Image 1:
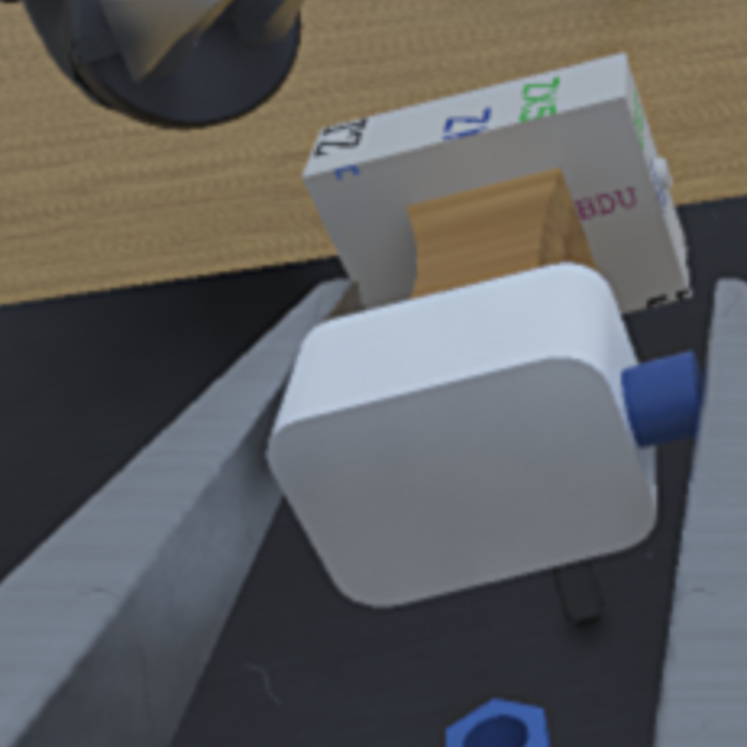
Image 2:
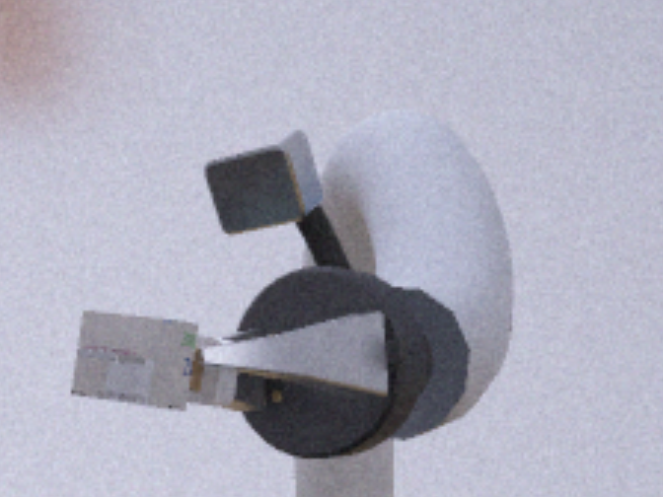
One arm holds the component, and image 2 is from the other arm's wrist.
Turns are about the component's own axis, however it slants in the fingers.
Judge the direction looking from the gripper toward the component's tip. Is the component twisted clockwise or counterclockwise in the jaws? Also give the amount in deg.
counterclockwise, 13°

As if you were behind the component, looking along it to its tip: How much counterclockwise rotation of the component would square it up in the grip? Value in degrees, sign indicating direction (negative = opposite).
-13

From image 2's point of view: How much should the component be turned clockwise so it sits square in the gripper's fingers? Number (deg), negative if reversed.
-13

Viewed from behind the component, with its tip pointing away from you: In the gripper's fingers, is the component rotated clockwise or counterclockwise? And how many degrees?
counterclockwise, 13°
